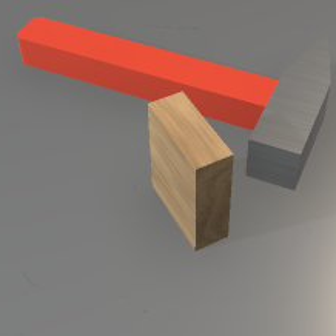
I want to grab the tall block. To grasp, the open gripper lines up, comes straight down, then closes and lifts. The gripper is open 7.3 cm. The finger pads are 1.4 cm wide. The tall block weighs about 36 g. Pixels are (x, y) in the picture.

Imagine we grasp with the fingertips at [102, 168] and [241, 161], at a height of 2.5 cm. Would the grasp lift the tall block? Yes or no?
Yes
